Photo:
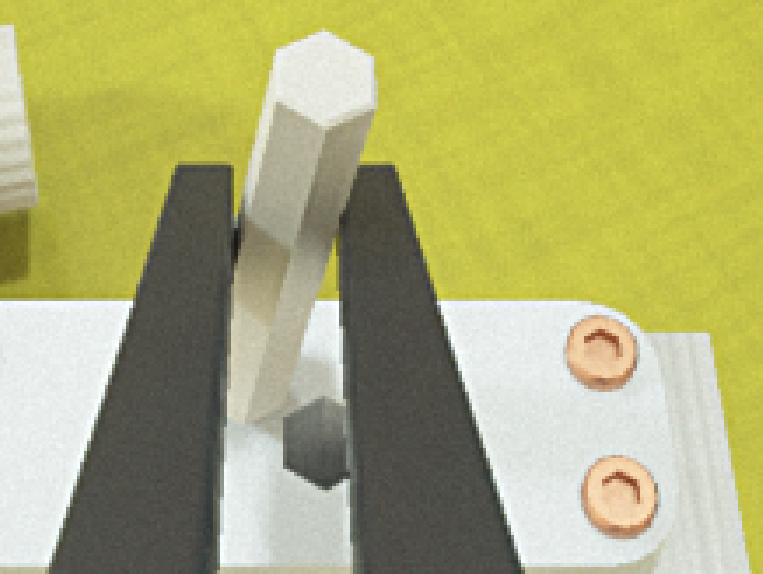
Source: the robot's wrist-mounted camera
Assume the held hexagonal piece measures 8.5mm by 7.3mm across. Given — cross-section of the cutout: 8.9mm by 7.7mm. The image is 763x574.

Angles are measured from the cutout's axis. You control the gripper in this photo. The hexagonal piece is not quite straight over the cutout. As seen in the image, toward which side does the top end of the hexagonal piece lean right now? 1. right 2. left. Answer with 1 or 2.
1

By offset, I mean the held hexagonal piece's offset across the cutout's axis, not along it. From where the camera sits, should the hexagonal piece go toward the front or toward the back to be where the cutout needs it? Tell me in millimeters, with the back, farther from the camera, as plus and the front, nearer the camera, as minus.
-4.6 mm

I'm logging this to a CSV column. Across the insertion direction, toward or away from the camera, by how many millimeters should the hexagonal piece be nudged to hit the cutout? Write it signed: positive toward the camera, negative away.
4.6

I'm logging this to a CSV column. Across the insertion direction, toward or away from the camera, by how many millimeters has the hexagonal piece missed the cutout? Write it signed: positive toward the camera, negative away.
-4.6

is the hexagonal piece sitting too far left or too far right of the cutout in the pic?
too far left
